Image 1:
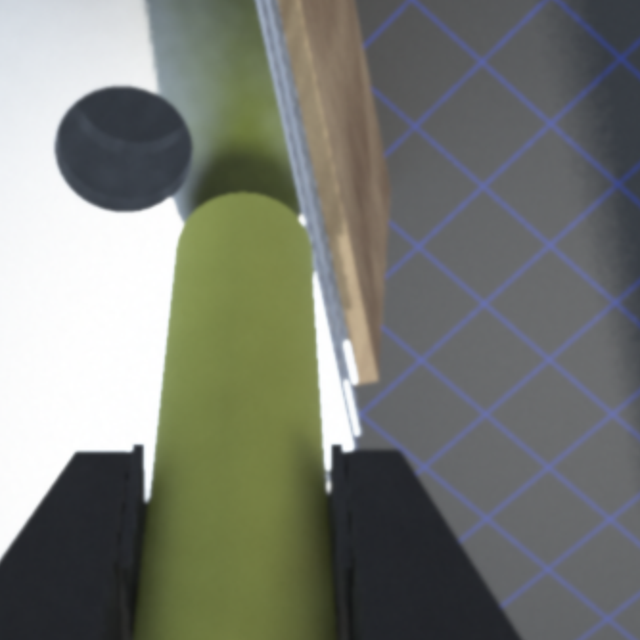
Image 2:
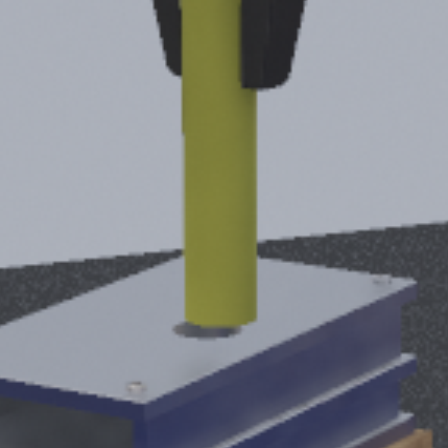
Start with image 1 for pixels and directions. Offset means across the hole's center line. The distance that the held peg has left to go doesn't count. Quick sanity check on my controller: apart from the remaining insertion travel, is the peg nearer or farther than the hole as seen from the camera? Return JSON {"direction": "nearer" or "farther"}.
{"direction": "farther"}
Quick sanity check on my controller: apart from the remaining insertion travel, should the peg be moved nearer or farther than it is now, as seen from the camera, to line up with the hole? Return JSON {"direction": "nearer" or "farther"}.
{"direction": "nearer"}
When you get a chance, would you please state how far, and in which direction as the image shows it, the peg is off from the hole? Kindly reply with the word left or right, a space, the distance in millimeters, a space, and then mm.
right 13.2 mm
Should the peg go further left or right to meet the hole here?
left
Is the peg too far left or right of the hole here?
right
